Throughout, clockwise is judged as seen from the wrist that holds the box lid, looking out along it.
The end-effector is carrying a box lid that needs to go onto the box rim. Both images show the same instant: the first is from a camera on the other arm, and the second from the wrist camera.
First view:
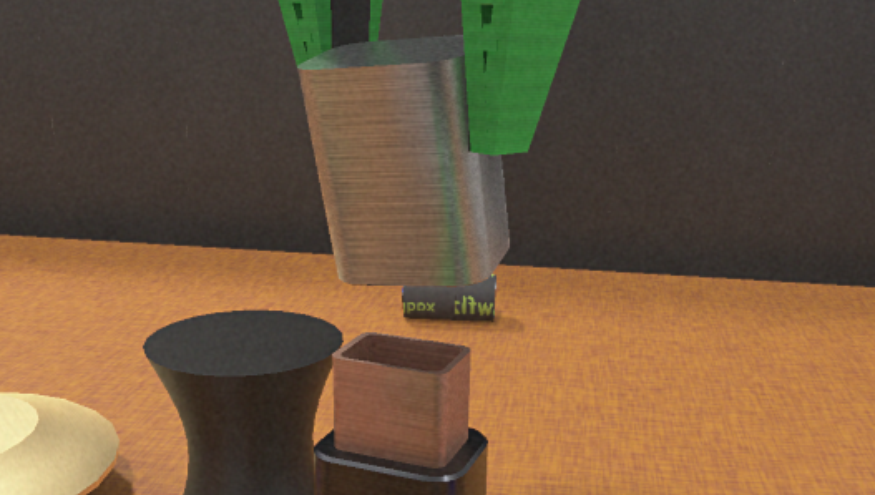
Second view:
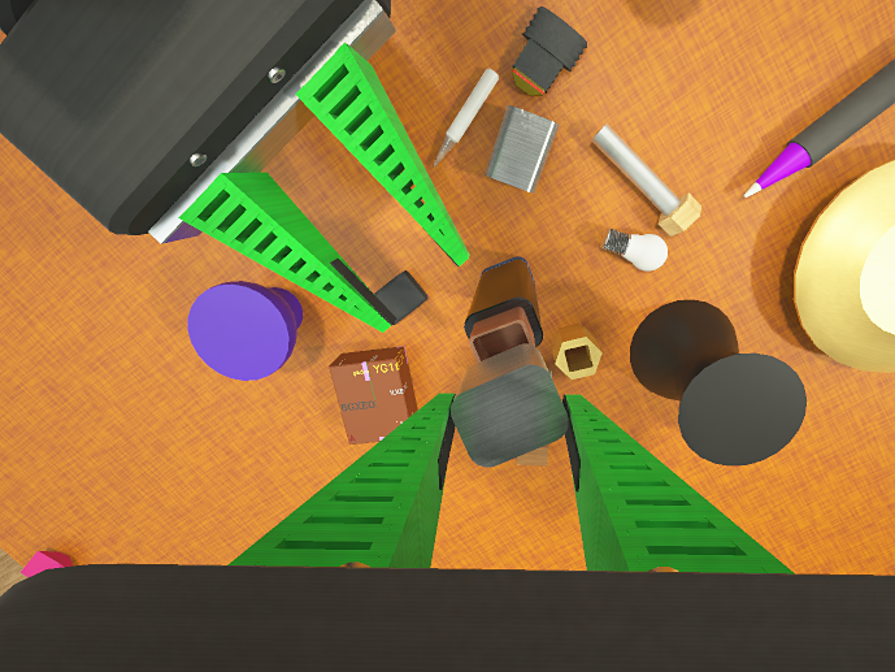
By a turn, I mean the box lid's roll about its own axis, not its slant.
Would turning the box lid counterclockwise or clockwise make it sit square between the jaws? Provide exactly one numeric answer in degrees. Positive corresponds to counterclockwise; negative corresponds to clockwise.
-24

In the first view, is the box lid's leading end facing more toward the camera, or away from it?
away

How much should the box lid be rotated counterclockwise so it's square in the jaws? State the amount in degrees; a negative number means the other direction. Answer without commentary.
-24
